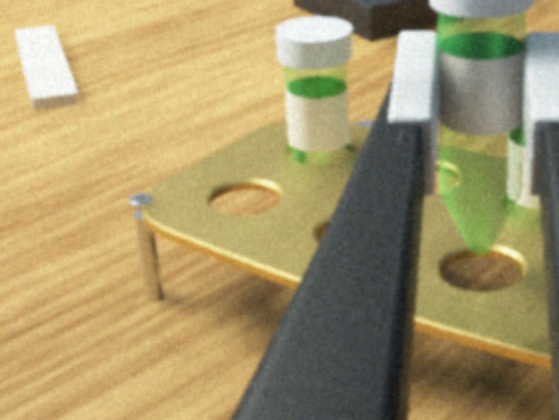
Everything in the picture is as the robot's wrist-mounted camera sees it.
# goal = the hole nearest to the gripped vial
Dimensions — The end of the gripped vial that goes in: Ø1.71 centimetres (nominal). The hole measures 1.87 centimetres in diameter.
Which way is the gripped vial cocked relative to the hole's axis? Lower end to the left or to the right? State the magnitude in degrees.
0°
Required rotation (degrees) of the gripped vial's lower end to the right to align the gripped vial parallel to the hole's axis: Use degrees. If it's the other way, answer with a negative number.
0
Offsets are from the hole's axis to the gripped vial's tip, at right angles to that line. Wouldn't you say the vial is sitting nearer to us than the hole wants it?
Yes
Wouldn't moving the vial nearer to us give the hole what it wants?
No
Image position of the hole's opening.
(481, 267)
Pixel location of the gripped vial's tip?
(480, 250)
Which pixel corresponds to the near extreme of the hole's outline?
(481, 290)
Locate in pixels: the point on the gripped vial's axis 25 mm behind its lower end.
(481, 149)
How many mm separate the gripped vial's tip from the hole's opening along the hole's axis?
7.0 mm
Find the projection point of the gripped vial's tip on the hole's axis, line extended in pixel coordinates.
(481, 241)
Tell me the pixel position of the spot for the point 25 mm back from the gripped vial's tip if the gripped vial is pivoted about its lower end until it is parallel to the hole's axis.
(480, 149)
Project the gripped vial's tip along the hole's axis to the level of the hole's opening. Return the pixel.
(480, 276)
